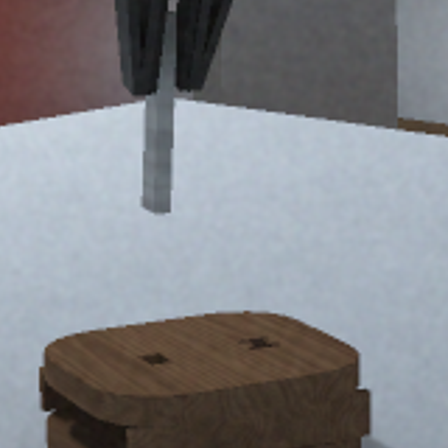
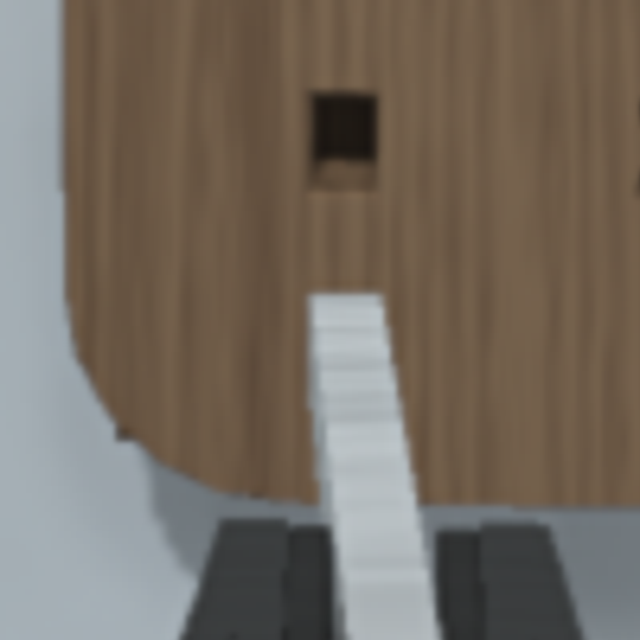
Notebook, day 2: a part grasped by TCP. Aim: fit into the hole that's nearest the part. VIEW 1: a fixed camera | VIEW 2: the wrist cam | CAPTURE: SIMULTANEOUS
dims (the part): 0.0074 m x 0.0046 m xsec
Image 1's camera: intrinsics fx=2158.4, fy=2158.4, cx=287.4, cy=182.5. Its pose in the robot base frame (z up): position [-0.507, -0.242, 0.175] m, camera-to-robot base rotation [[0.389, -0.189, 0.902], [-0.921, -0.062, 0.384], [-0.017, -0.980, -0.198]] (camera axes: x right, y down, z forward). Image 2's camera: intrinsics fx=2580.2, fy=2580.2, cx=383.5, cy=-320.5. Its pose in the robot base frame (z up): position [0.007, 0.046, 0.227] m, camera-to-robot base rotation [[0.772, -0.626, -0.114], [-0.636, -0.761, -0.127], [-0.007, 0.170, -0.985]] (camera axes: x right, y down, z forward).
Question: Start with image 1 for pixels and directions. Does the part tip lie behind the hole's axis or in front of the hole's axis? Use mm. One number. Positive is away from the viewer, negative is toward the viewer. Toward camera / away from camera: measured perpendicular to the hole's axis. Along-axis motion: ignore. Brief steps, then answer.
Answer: Image 1: tip at [156, 211], hole at [156, 358]
Image 2: tip at [344, 343], hole at [343, 144]
Let g be the gap along the axis, d the offset away from image 1's camera, and s the offset to the right in image 1
s ≈ 1.0 mm
In image 1 it looks 36.1 mm out along the axis: 0.96 g + 0.28 d = 36.1
In image 2 it looks 13.1 mm out along the axis: 0.34 g - 0.88 d + 0.32 s = 13.1
Solving: g = 37.6 mm, d = 0.0 mm
Final answer: 0.0
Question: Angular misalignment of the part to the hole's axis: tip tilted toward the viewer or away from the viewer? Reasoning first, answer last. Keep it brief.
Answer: If it were straight, the part would be seen about 78° from end-on
It's seen about 81° from end-on
Its rear end leans 81 - 78 = 3° away from the viewer, so its tip points toward the viewer
Final answer: Toward
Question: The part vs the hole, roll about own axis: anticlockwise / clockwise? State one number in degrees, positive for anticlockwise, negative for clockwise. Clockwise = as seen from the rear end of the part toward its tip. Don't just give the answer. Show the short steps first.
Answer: Across its tip, its midline runs from [149, 211] to [162, 211]
Matched to the hole, that would run from [149, 211] to [162, 211]
So it's rolled about 0°
Final answer: 0
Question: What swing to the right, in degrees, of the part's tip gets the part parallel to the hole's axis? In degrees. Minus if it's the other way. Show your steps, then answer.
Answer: Tip at [156, 211]
30 mm back along its center line: [160, 90]
If it were straight, that would be at [152, 91]
The difference has a component of 7.6 px to the right
At about 4.11 px/mm, that's 7.6 / 4.11 = 1.8 mm
Its rear end leans asin(1.8 / 30) = 3° that way, so its tip points to the left
Final answer: 3
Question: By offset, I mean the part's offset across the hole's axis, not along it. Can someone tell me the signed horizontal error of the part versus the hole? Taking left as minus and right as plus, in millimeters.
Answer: +1.0 mm
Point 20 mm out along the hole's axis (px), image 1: [154, 280]
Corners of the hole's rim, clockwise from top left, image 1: [139, 356], [160, 353], [173, 361], [152, 364]
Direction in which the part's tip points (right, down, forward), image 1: [-0.04, 0.99, 0.15]
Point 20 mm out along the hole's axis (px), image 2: [337, 238]
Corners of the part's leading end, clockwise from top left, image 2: [318, 298], [372, 297], [371, 387], [317, 388]
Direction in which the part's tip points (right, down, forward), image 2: [-0.07, -0.15, 0.99]
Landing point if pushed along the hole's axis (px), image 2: [354, 148]
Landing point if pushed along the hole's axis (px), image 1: [160, 358]
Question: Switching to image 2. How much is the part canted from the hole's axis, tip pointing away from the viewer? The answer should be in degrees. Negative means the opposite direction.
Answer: 1
